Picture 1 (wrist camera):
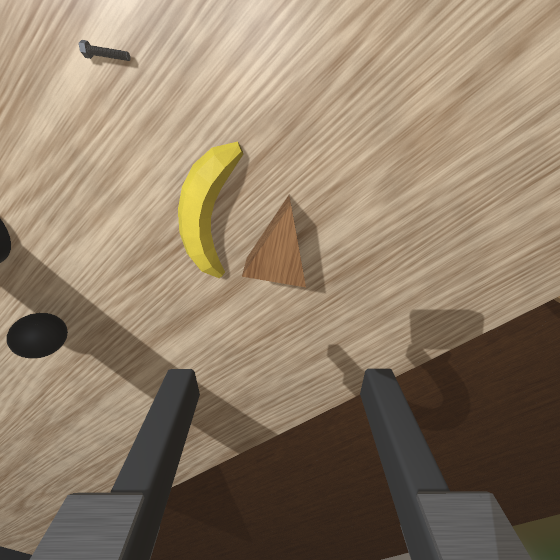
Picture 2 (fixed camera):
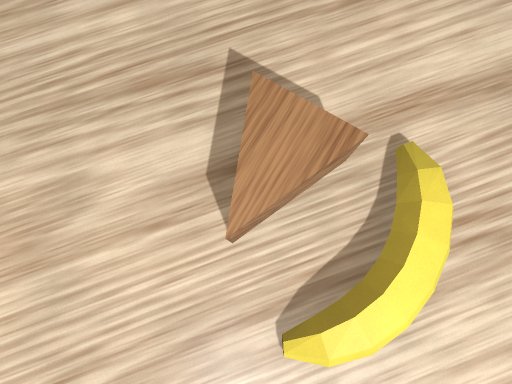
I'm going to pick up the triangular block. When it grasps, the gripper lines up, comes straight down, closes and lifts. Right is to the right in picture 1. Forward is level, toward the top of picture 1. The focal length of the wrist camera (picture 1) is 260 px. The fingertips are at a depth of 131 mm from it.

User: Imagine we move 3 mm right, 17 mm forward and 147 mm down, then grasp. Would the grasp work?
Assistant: Yes.
